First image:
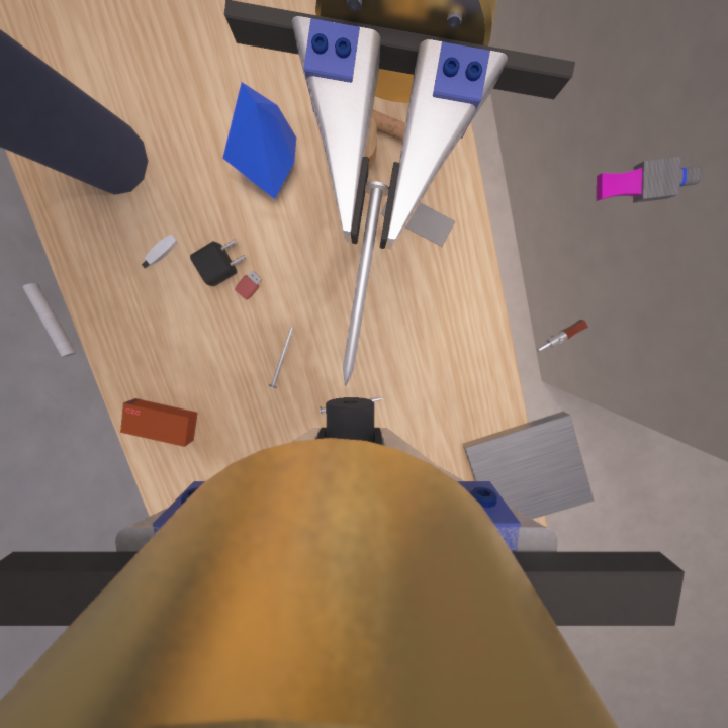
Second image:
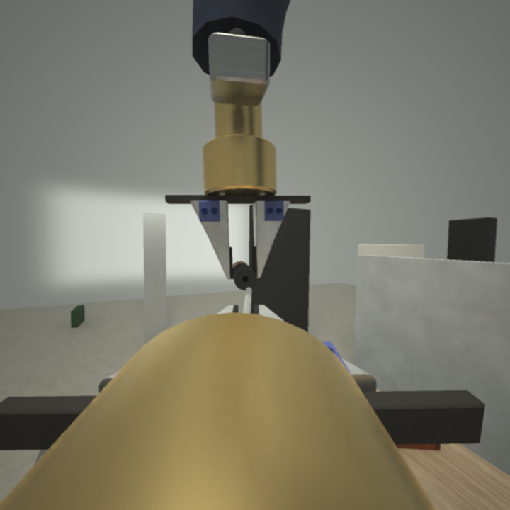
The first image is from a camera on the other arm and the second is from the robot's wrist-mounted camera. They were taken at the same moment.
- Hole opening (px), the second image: (245, 279)
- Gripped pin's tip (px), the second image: (248, 287)
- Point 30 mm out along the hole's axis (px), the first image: (349, 325)
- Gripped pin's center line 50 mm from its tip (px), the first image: (365, 262)
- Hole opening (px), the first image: (350, 402)
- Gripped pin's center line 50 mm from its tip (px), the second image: (247, 310)
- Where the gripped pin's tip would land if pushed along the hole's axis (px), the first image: (345, 399)
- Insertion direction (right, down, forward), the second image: [-0.16, -0.11, 0.98]

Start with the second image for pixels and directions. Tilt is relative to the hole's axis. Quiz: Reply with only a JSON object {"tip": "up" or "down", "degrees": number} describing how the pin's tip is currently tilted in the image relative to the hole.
{"tip": "up", "degrees": 2}
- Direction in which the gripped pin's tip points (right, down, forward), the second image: [0.00, -0.14, 0.99]
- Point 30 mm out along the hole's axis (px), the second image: (250, 288)
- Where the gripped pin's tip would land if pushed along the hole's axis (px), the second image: (248, 286)
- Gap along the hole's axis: 5.4 mm
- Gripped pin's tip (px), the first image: (345, 385)

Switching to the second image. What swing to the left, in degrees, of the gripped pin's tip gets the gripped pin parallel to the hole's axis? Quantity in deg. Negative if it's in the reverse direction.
9

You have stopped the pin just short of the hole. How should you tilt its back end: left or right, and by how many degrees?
Right, 9°

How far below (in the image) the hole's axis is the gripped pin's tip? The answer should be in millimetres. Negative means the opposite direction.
5.8

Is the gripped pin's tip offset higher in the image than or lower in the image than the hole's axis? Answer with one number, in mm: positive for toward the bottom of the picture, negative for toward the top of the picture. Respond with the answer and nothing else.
5.8

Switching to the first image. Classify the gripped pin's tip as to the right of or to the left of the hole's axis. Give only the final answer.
Left

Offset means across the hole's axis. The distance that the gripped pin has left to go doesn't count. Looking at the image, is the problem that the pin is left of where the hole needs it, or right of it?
It's left of it.

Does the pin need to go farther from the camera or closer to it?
Closer to the camera, by 5.9 mm.
